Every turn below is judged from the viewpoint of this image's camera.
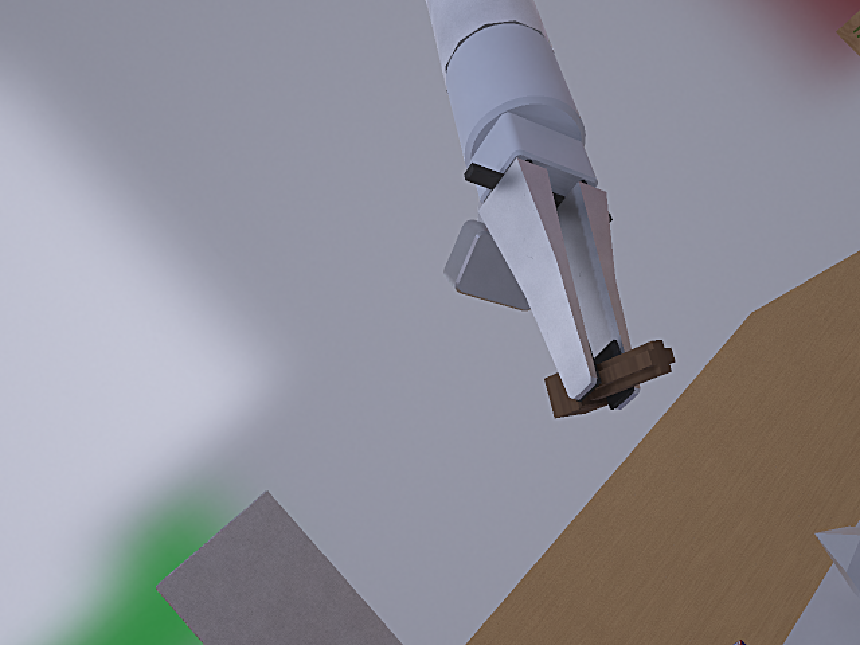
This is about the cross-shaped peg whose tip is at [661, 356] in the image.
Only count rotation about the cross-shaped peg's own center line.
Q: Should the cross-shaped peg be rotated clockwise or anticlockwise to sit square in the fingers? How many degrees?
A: clockwise, 17°
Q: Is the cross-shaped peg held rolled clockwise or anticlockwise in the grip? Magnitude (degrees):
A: anticlockwise, 17°
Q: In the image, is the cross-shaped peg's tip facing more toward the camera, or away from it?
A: toward
